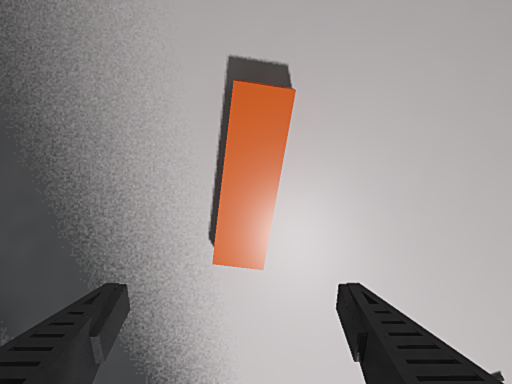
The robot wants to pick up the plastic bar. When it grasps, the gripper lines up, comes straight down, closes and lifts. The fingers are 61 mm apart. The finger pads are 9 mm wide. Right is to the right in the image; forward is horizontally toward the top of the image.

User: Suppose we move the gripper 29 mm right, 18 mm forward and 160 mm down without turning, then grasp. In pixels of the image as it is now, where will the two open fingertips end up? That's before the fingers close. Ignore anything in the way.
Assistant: (241, 131) and (326, 131)

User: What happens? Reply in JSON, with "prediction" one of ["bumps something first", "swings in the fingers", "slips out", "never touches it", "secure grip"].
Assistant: {"prediction": "bumps something first"}
